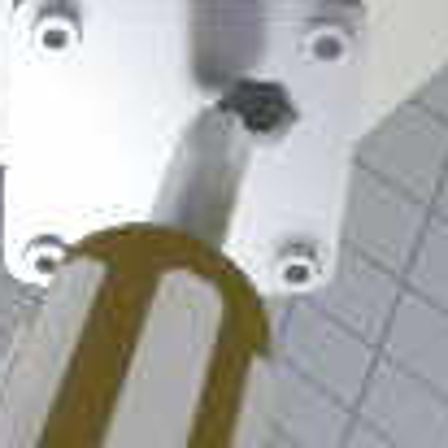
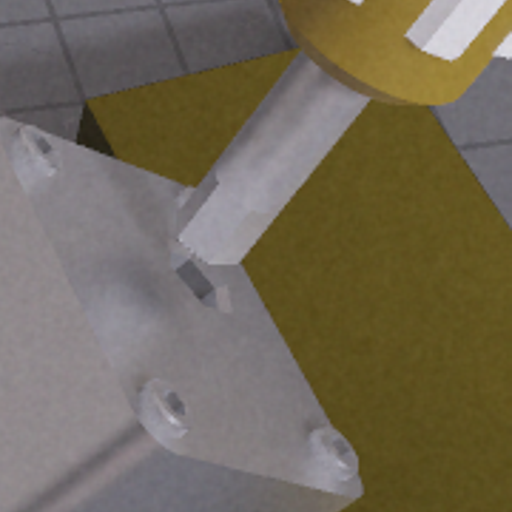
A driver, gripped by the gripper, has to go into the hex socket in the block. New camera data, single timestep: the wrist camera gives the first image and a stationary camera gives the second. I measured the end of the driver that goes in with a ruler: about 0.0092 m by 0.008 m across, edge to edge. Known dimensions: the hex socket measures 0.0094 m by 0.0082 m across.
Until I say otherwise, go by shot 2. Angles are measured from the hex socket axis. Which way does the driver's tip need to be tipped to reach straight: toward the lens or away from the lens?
Toward the lens, by 12°.

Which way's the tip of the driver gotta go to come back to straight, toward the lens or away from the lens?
Toward
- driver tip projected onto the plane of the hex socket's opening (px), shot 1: [213, 110]
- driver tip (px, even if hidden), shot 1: [217, 135]
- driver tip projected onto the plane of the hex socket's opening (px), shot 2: [173, 266]
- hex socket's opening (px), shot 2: [199, 276]
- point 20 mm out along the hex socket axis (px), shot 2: [326, 177]
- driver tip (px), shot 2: [204, 242]
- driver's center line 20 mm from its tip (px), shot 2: [296, 124]
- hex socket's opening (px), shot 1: [255, 112]
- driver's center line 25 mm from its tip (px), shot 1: [176, 259]

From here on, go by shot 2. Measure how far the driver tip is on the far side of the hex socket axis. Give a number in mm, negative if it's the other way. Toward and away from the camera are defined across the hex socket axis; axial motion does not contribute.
-5

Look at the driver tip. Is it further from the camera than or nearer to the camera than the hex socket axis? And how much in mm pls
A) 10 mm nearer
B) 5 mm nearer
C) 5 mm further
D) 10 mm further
B

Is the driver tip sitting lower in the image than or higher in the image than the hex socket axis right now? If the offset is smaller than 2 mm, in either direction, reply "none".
higher
